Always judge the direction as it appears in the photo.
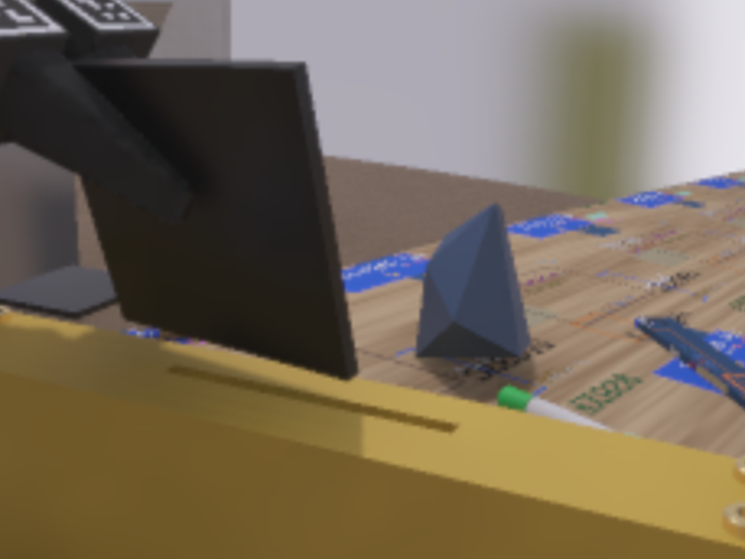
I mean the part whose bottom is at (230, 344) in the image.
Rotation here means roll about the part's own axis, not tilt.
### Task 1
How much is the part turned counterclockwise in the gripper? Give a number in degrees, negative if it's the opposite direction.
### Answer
-7.1
